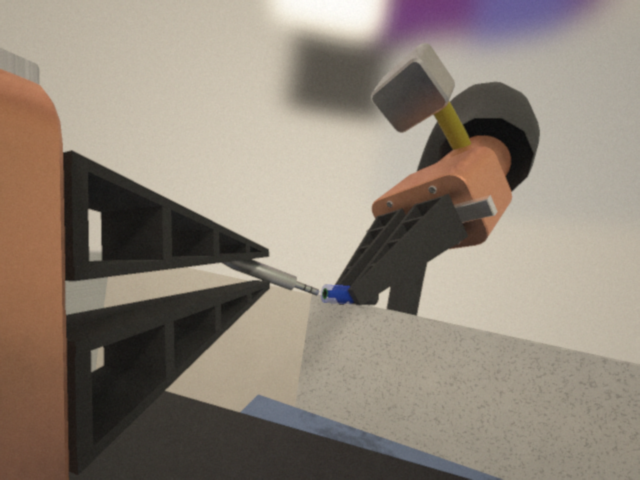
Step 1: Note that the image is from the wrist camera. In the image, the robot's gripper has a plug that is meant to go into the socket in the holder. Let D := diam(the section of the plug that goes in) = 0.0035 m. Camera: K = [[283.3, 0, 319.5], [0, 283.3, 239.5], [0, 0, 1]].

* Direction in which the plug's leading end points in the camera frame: [0.85, 0.39, 0.35]
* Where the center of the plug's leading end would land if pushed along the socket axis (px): (321, 292)
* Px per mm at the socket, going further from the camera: 1.0
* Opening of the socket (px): (324, 293)

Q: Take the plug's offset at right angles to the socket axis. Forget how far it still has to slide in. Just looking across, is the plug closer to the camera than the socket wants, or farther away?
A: farther away

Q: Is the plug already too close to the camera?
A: No
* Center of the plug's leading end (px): (318, 292)
